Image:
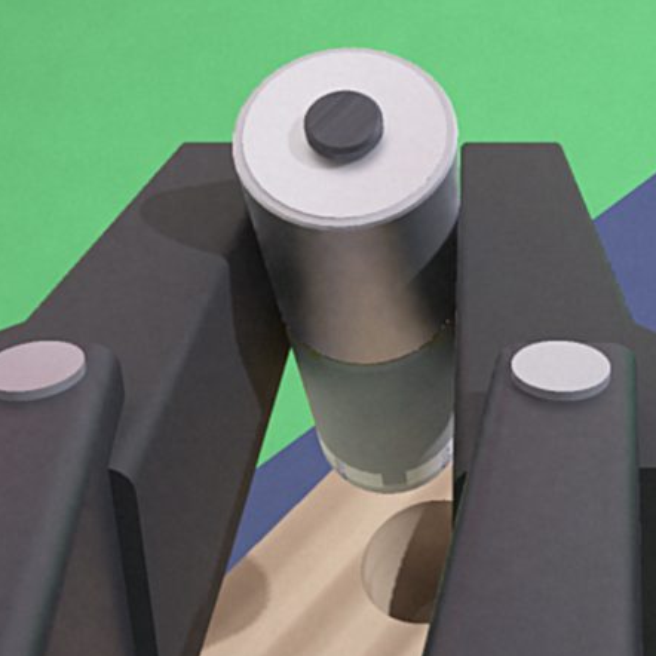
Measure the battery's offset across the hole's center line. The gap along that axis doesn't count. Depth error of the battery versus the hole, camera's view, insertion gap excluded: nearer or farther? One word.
farther
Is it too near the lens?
No
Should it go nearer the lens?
Yes
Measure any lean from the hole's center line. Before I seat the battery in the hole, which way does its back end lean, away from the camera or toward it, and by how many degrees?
Toward the camera, by 21.3 degrees.
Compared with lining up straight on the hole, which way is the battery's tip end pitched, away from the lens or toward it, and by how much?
Away from the lens, 21.3°
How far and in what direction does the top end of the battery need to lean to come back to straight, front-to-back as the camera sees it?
21.3° away from the camera
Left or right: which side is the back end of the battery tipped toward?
Right
